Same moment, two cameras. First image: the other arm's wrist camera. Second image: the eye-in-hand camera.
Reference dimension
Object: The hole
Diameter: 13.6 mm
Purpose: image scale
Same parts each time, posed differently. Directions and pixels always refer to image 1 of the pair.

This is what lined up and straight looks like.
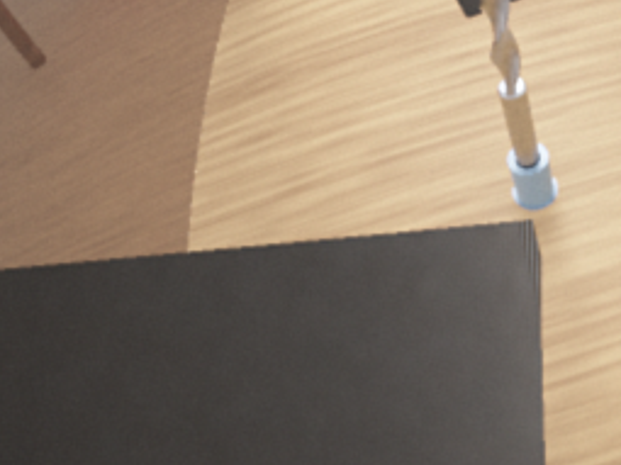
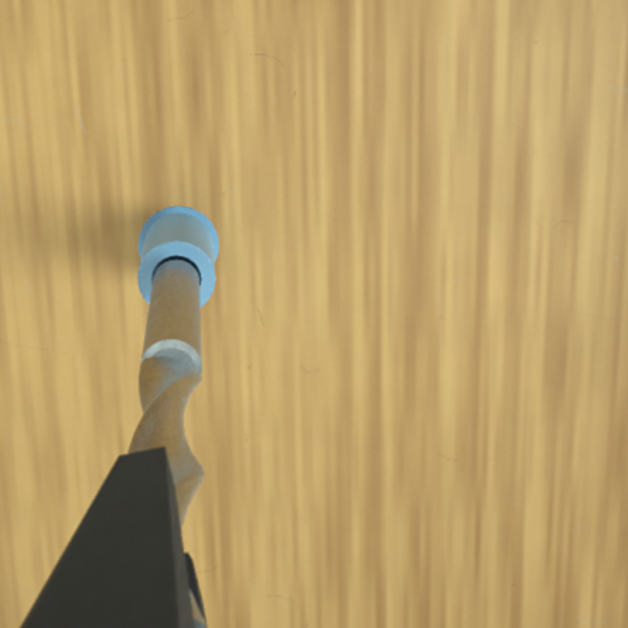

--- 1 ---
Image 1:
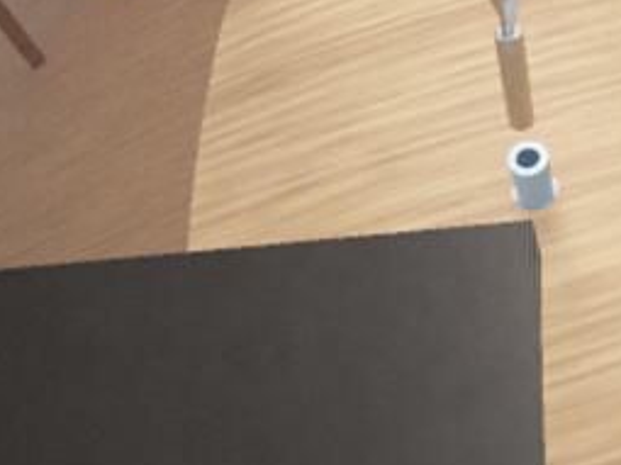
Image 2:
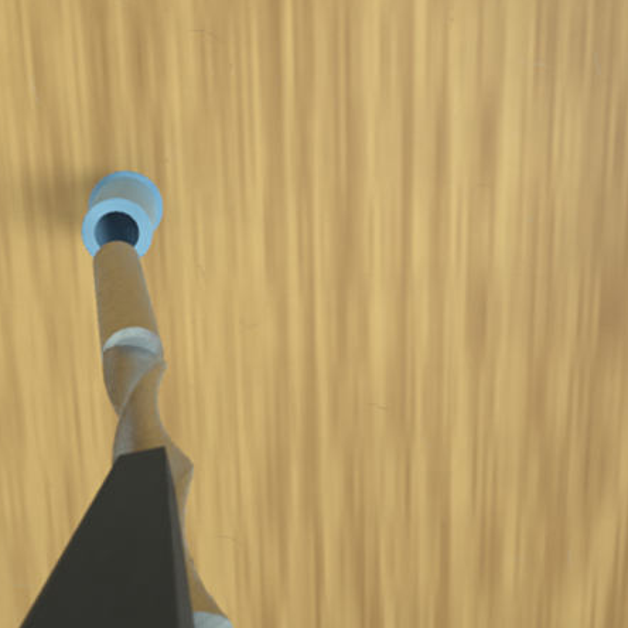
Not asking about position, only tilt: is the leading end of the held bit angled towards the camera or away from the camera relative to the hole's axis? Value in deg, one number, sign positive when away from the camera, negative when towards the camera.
-9
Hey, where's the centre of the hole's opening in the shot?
(527, 158)

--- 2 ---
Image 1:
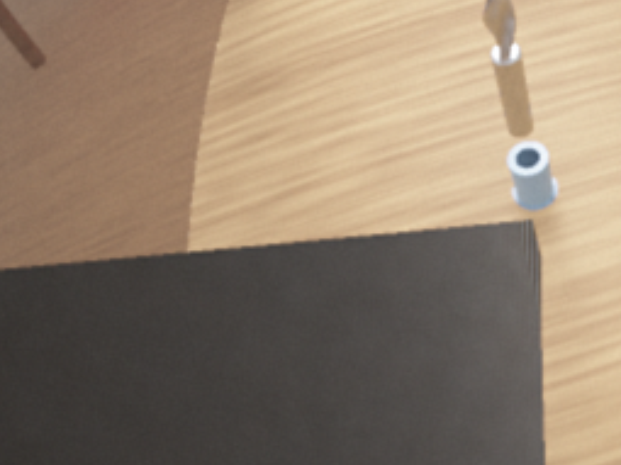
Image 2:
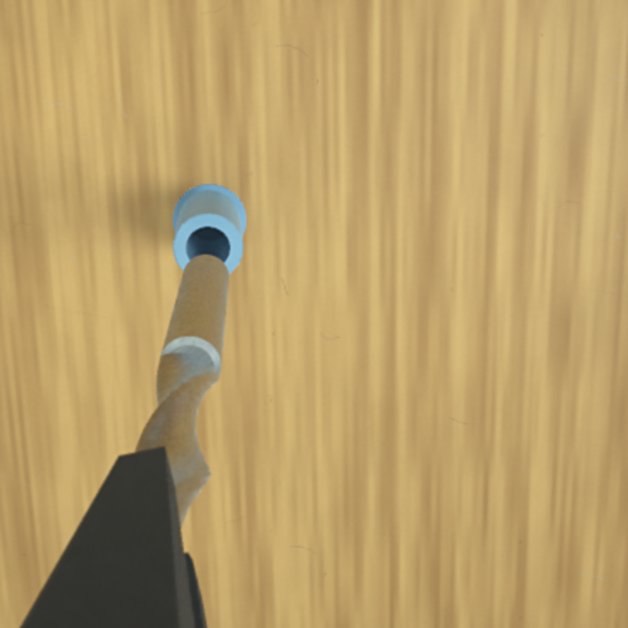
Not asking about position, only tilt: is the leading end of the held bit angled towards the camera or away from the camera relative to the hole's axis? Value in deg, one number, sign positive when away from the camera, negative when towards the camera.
+3
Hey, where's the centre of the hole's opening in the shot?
(527, 158)

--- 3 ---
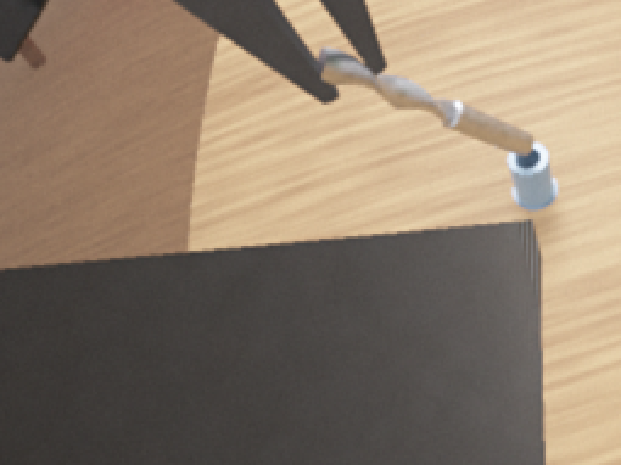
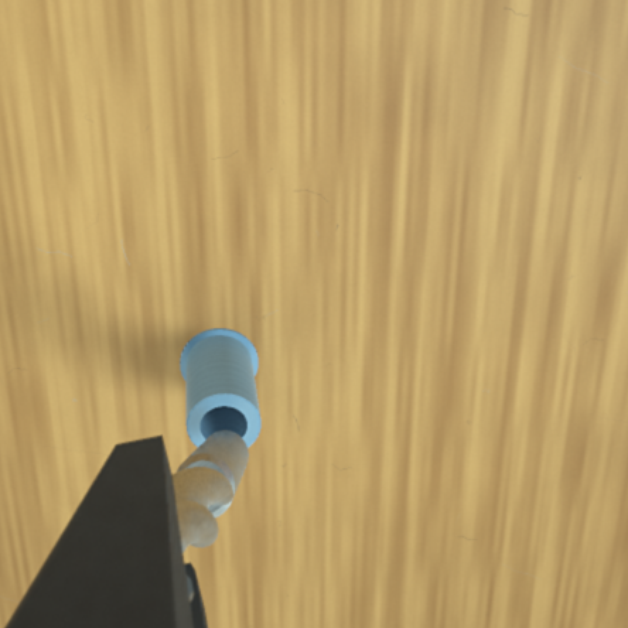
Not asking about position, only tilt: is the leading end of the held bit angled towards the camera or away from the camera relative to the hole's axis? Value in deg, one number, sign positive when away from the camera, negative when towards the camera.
+10
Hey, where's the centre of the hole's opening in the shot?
(527, 158)

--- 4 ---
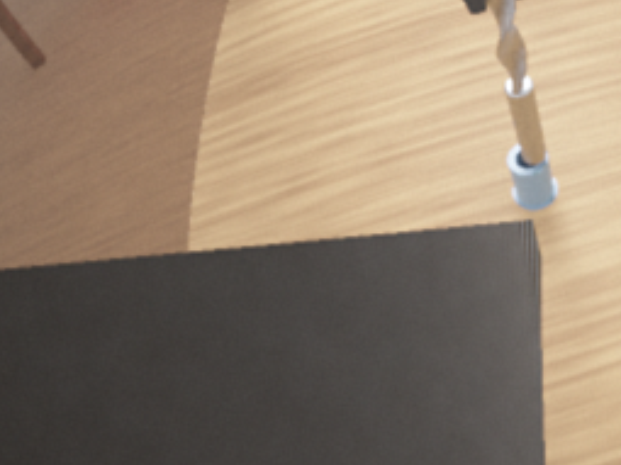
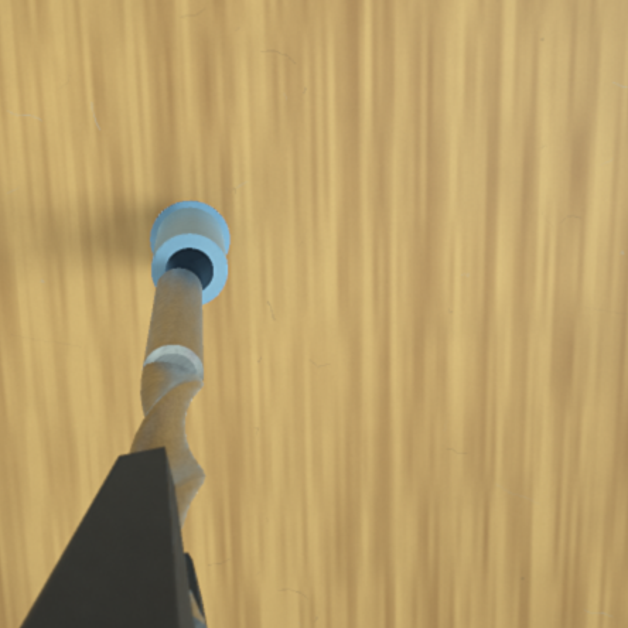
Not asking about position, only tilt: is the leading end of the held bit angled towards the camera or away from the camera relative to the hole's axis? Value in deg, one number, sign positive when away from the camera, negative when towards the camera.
0
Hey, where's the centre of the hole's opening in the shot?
(527, 158)
